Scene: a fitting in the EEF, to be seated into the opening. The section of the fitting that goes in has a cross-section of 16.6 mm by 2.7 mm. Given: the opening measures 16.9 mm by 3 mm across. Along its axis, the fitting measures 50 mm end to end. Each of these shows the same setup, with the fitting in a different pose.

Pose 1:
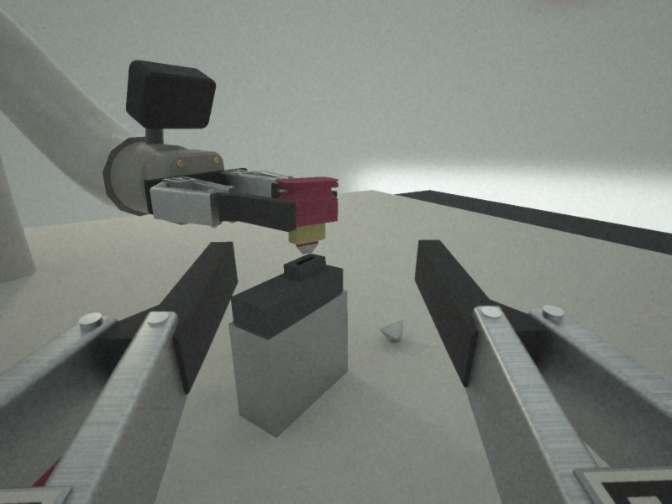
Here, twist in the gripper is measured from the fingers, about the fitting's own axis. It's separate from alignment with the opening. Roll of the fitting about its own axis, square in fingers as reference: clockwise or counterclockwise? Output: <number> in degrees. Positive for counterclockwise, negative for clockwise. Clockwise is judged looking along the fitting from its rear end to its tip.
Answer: -21
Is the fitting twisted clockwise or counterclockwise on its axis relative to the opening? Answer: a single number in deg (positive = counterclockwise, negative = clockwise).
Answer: -18
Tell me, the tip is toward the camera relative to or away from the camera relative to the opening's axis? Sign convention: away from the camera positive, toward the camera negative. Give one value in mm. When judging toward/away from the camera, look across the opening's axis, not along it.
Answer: +2.0
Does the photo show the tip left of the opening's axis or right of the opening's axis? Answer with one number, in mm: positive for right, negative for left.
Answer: +1.7
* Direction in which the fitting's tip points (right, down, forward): [-0.03, 0.95, 0.31]

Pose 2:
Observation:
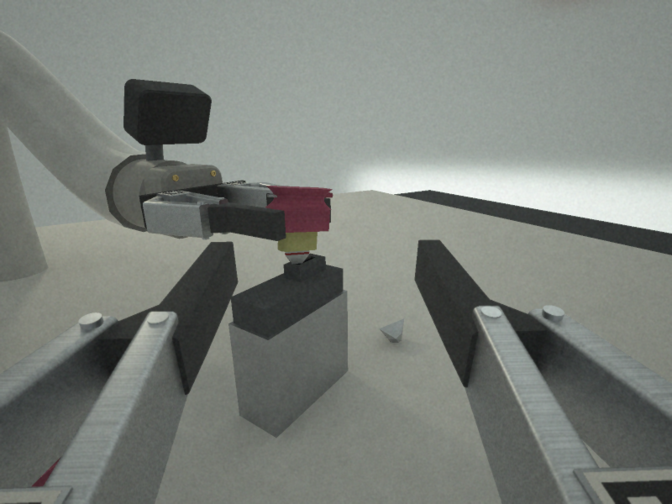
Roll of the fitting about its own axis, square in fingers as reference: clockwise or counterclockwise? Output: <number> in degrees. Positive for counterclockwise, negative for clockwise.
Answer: -24
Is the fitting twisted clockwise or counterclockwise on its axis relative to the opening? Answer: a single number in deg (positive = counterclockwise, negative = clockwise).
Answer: -24
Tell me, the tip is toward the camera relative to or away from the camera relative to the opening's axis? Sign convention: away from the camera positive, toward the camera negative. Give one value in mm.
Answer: -6.8
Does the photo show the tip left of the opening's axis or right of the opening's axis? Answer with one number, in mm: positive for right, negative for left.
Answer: -5.6
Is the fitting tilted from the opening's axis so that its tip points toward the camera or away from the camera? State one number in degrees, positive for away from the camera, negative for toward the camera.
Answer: -6
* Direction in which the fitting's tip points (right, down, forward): [-0.06, 0.98, 0.21]

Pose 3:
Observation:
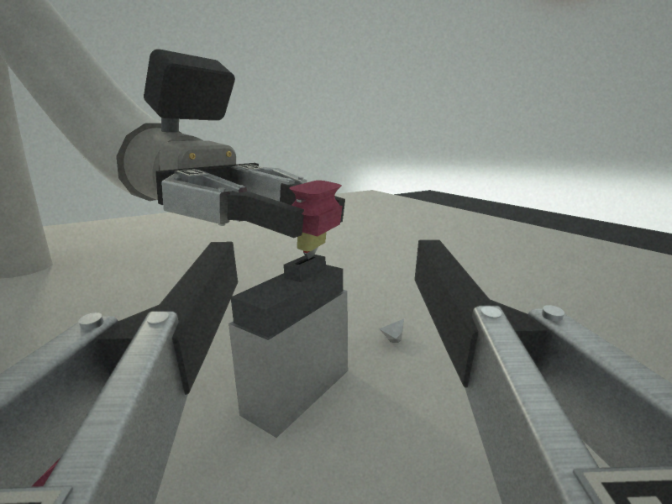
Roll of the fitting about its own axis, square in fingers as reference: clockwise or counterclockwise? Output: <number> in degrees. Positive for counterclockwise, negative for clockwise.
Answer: +9
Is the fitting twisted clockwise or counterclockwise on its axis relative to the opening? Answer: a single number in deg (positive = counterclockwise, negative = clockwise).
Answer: +9
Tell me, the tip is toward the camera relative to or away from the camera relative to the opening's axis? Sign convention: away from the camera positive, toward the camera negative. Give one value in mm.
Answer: +3.6
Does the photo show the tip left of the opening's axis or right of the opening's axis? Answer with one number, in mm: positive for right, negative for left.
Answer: +3.7
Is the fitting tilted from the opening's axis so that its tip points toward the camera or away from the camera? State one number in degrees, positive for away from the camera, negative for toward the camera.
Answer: +5
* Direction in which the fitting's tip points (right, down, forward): [-0.12, 0.92, 0.37]

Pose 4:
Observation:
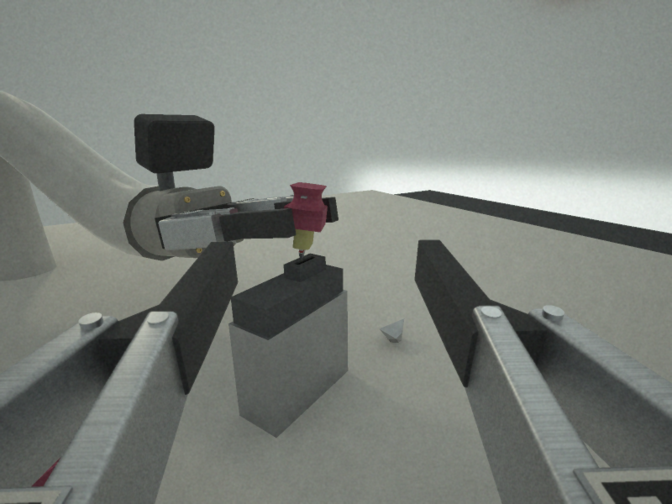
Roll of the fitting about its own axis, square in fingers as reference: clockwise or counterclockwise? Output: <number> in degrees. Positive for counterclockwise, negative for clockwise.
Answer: +31
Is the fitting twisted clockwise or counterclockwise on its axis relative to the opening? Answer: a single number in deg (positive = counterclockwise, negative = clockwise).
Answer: +31
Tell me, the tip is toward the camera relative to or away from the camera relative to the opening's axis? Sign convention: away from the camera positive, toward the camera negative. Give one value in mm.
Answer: +1.9
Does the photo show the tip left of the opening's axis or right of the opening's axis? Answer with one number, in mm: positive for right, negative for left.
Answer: -2.3
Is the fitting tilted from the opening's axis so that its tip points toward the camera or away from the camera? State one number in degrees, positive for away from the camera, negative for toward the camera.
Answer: -3
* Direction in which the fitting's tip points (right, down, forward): [-0.13, 0.96, 0.24]

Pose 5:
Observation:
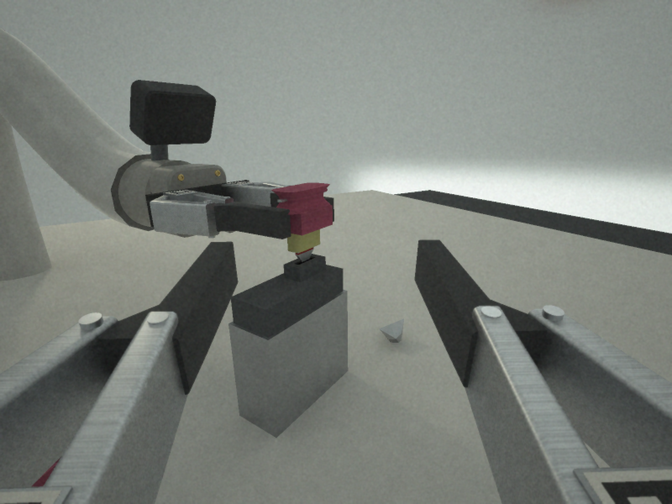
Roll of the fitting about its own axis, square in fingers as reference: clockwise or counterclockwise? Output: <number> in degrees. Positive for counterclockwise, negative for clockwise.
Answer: 0
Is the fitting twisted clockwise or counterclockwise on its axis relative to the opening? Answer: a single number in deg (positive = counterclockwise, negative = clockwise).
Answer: 0
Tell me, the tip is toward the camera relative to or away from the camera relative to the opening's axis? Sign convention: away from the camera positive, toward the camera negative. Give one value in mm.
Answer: 0.0
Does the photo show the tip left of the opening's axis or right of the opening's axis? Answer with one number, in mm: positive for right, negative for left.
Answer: 0.0
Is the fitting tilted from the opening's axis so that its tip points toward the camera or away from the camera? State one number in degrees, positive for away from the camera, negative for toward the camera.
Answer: 0
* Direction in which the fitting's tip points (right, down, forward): [0.01, 0.95, 0.31]

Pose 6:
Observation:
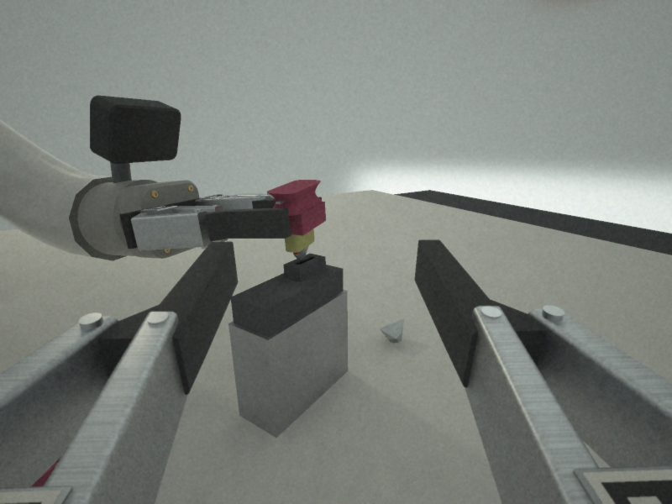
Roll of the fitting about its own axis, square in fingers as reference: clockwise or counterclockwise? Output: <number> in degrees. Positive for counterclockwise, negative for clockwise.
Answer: 0
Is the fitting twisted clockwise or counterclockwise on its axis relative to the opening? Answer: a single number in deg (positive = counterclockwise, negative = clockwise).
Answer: +11
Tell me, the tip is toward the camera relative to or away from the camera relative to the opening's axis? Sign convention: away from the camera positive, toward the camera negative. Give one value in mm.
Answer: +0.8
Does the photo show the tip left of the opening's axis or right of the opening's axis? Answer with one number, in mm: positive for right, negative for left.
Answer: -2.1
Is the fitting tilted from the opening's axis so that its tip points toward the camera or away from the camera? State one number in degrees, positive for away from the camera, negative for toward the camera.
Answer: +3
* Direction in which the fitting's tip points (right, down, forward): [0.05, 0.93, 0.37]

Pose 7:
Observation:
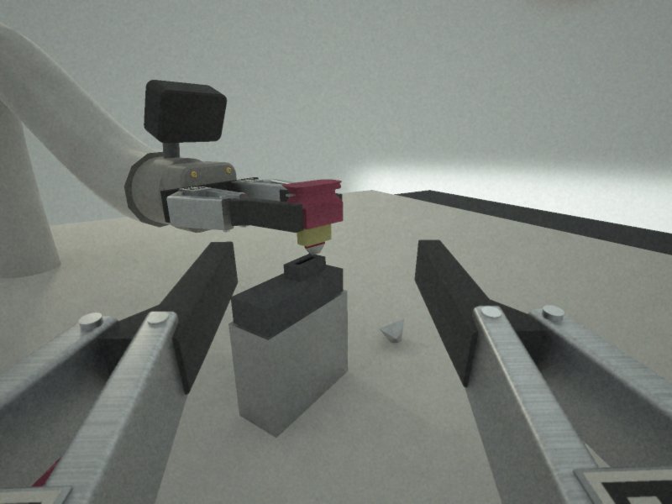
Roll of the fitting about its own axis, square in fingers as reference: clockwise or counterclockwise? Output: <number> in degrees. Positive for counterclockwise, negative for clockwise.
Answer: -12
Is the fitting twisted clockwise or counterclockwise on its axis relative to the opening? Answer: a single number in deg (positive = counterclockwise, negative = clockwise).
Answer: -12
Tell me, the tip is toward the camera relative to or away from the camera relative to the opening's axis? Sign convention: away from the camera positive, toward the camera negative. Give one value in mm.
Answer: +9.0
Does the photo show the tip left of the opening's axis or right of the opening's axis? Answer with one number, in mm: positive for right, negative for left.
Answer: +7.3
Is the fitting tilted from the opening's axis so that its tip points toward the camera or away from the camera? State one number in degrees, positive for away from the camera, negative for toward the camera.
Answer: 0
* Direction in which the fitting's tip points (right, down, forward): [0.01, 0.95, 0.31]

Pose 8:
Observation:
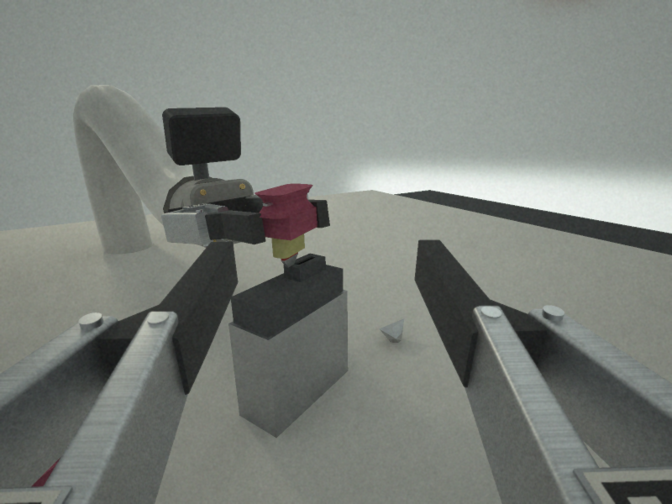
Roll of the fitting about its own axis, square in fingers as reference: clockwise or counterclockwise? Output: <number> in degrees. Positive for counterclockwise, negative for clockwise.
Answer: +27
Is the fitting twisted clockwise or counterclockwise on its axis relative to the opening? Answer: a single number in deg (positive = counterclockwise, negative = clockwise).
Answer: +9
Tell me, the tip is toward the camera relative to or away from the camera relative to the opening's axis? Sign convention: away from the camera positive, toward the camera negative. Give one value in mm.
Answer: -11.7
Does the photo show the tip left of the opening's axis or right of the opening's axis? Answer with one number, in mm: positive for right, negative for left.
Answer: -9.9
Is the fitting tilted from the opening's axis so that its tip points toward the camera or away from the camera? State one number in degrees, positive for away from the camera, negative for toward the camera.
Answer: +1
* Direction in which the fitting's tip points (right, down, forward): [0.02, 0.95, 0.32]
